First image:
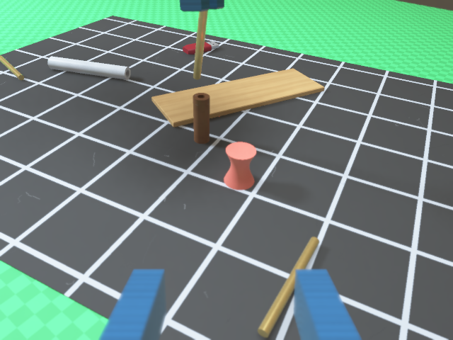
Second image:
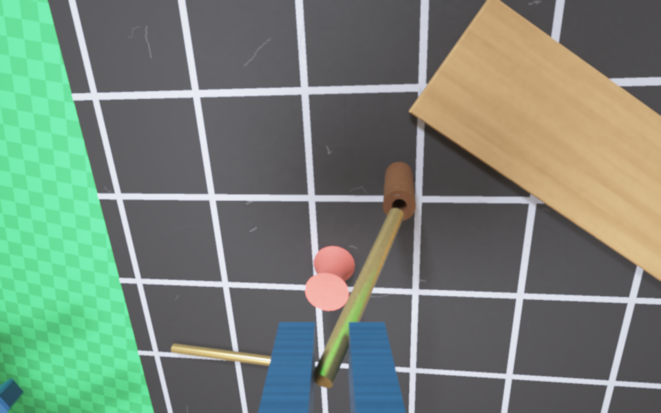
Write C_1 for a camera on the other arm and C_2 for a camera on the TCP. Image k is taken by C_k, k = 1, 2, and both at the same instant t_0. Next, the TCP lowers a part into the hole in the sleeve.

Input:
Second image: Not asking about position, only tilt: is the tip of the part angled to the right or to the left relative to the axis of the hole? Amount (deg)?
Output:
15.5° right

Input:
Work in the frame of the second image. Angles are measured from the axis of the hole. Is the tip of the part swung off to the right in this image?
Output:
Yes.

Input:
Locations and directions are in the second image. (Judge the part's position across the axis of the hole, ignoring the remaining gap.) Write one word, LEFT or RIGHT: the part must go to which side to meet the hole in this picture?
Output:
RIGHT

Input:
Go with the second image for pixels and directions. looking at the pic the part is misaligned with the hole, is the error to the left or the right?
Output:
to the left

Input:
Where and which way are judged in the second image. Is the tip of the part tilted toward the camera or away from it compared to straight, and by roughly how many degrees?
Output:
Toward the camera, 15.3°

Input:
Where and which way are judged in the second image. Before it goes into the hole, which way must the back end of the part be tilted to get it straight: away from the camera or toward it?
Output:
The back end must be tilted 15.3° toward the camera.

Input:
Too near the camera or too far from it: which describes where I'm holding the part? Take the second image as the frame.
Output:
Too near the camera.
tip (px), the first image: (196, 76)
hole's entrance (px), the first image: (201, 96)
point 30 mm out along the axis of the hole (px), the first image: (200, 55)
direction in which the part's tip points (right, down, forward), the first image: [-0.15, 0.52, 0.84]
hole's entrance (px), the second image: (399, 205)
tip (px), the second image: (396, 214)
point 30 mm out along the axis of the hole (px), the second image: (399, 242)
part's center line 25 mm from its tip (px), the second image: (373, 265)
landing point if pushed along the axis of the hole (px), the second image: (396, 198)
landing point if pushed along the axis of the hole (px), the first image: (197, 96)

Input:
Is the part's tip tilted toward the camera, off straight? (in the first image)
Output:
No.

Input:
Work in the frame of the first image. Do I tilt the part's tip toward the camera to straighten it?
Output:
Yes.
